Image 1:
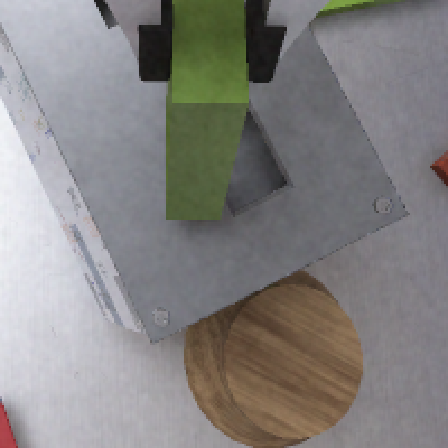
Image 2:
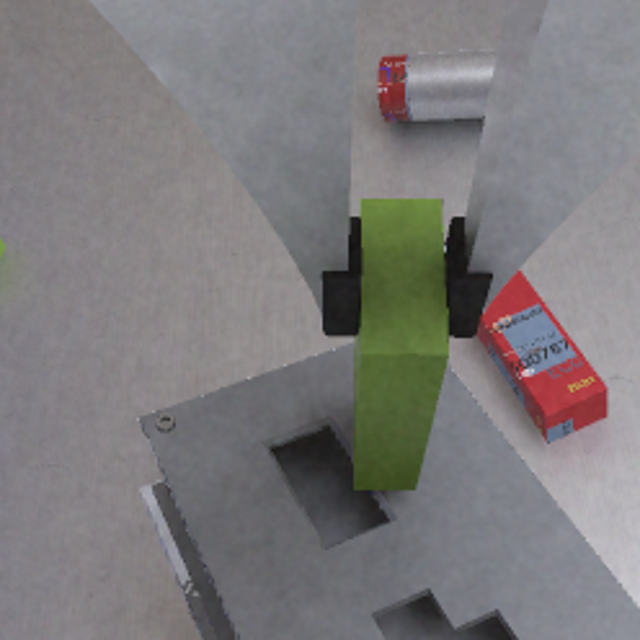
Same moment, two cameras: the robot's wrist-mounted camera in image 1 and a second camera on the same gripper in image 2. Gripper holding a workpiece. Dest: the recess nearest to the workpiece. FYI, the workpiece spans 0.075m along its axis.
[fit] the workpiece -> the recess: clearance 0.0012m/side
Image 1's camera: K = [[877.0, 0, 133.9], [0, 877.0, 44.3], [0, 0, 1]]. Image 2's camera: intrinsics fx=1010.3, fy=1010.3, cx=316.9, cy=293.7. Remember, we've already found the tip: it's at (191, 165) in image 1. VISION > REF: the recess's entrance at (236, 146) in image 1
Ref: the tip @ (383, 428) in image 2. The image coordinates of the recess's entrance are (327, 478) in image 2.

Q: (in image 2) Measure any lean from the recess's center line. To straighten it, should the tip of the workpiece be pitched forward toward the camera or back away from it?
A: The tip should be pitched forward toward the camera.

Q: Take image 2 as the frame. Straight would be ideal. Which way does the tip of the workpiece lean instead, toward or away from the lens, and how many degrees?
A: Away from the lens, 19°

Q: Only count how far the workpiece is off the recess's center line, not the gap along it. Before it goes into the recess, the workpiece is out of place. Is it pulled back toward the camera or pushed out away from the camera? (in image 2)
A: Pushed out

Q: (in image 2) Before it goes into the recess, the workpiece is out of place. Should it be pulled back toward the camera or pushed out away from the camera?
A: Pulled back

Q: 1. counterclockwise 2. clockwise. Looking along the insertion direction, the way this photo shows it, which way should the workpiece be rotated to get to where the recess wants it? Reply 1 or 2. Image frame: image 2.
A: 1

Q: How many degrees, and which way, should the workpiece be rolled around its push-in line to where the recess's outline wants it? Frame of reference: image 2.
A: 27° counterclockwise.

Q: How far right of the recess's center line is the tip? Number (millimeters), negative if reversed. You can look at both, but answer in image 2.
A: 12.7

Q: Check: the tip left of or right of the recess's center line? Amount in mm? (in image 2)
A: right, 12.7 mm
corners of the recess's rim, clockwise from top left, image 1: (184, 108), (236, 83), (288, 184), (235, 211)
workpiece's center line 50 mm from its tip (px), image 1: (201, 87)
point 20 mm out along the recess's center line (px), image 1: (243, 144)
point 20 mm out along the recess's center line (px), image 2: (327, 424)
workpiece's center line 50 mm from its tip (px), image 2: (394, 337)
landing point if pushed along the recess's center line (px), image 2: (381, 460)
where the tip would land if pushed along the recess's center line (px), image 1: (190, 165)
